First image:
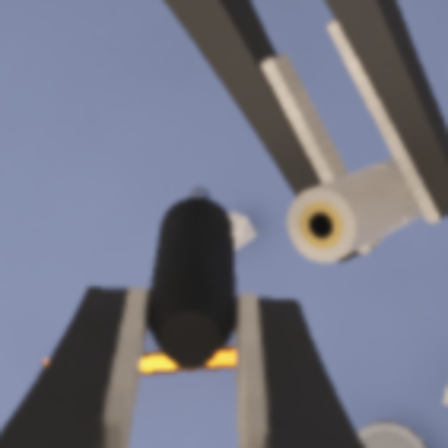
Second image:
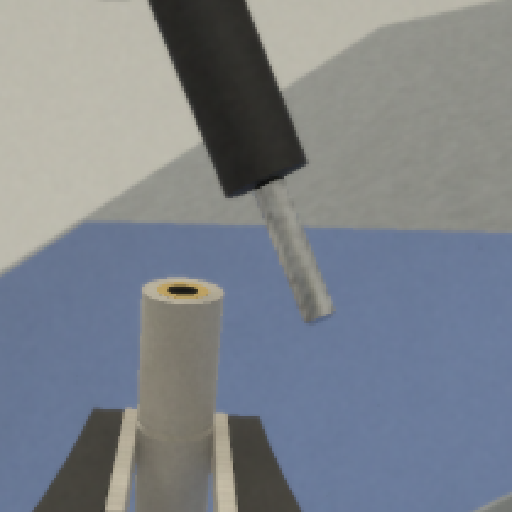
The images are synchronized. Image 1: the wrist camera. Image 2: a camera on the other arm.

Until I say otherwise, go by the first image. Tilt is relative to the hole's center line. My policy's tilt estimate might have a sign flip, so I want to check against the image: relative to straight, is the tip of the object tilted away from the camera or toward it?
The tip is tilted away from the camera.
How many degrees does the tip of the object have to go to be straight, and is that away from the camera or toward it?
28°, toward the camera
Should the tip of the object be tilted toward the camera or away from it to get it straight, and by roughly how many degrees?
Toward the camera, 28°
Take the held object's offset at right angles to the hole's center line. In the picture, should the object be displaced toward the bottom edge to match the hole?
Yes
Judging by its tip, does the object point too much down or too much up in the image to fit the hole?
up
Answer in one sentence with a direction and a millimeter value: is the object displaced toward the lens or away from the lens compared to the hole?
It is displaced 17.7 mm away from the lens.
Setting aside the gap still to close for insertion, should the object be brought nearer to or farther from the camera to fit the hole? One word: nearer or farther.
nearer
